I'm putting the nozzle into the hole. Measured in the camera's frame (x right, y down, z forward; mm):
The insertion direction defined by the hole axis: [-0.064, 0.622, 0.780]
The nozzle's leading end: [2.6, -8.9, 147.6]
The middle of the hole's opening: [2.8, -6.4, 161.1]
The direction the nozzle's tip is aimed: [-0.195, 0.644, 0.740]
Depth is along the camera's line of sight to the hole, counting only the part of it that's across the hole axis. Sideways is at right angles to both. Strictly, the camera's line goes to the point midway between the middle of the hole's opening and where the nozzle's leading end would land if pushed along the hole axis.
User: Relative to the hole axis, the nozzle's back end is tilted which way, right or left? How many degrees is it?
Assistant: 7° right
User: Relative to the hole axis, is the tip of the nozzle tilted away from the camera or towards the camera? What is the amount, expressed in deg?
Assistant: 3° towards
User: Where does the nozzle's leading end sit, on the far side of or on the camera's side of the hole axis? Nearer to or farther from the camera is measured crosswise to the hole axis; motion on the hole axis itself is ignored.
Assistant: camera's side
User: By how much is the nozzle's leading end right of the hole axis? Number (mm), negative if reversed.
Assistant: -0.3
